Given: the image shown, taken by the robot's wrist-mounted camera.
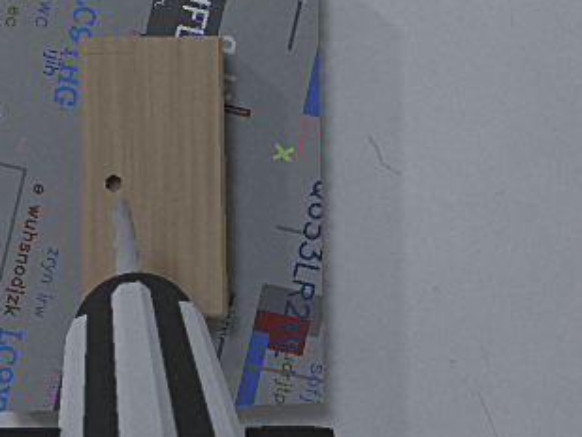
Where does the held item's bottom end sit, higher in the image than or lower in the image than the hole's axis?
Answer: Lower
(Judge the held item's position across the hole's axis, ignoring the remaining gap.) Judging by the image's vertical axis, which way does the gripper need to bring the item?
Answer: Up
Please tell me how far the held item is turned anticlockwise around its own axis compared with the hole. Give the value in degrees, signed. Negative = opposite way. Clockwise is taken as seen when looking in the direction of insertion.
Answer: -1
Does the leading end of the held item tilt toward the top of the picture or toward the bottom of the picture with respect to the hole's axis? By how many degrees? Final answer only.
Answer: Up, 6°
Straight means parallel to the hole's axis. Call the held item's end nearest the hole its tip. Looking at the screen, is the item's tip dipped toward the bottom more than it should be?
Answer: No
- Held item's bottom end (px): [120, 205]
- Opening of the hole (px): [113, 183]
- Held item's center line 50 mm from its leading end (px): [129, 276]
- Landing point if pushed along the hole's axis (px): [125, 194]
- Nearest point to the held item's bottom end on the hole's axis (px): [107, 193]
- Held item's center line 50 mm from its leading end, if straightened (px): [107, 236]
